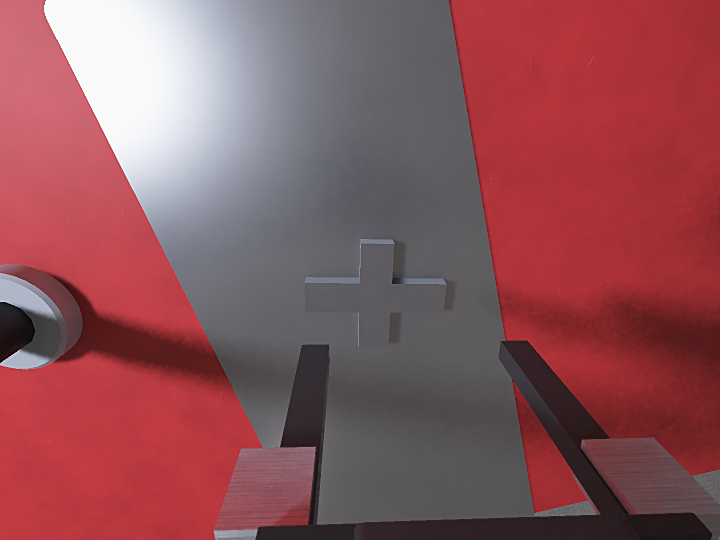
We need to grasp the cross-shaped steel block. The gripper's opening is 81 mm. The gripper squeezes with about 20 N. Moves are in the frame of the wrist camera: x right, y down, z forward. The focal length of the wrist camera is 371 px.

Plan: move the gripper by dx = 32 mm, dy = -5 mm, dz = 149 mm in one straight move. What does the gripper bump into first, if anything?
The cross-shaped steel block
